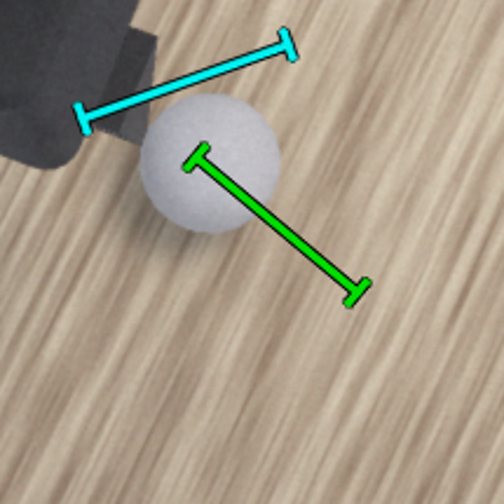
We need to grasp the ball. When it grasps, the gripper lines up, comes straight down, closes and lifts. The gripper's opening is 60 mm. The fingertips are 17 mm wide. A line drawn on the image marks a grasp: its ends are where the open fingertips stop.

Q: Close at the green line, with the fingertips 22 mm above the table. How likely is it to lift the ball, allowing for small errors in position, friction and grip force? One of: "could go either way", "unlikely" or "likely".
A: unlikely
